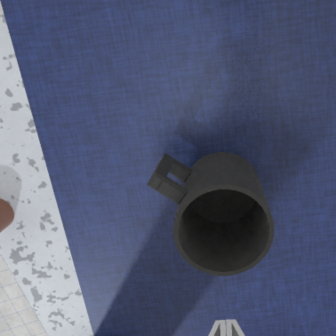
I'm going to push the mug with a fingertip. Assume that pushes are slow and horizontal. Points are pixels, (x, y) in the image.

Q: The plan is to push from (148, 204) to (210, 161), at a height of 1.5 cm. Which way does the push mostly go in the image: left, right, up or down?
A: right

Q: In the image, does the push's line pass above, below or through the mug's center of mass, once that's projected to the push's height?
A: Above it

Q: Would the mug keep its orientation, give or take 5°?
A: No.
